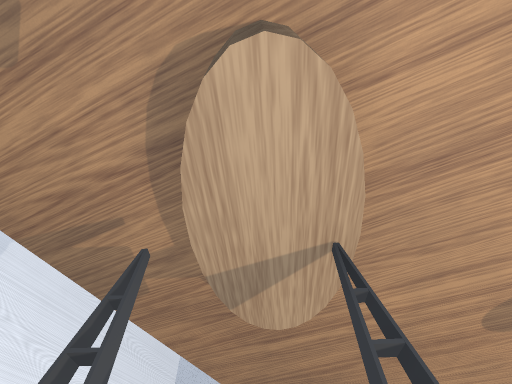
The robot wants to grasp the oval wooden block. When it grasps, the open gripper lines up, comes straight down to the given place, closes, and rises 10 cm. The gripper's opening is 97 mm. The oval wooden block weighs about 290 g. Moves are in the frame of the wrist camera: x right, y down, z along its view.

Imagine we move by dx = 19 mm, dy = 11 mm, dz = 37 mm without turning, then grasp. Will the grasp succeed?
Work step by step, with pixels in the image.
Open fingertips: (200, 256) and (345, 251)
Their height above the table: 15 mm
Way in: clear.
The fingers overlap it by 22 mm from their tips.
Width at the pads: 81 mm
Once gripped, the pads press on it about 10° from head-on.
Weight: about 290 g
Center of mass: (272, 215), 37 mm horizontally from the middle of where it's gripped
The pads can hold that.
Answer: Yes.
